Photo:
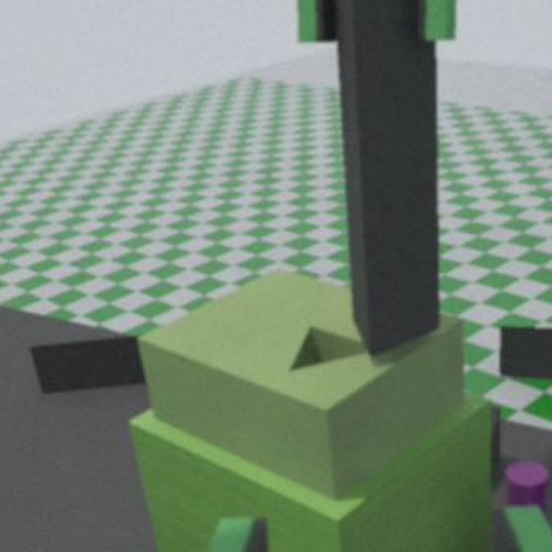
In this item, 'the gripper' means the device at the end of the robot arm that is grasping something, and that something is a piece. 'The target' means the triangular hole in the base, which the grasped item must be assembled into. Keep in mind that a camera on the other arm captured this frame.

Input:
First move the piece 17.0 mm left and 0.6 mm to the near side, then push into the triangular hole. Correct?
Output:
No. Tilt the piece's rear end 2.5° to the near side, pivoting on its tip. Turn it 20.3° clockwise, as seen from its rear end. Then make that move, and push it straight in.
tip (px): (387, 337)
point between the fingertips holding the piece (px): (376, 41)
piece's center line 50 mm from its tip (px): (380, 158)
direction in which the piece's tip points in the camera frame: [0.06, 0.88, 0.47]
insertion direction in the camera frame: [0.08, 0.86, 0.51]
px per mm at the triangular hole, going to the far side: 1.6
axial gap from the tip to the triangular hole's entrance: 1.6 mm
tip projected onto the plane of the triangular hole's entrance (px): (387, 342)
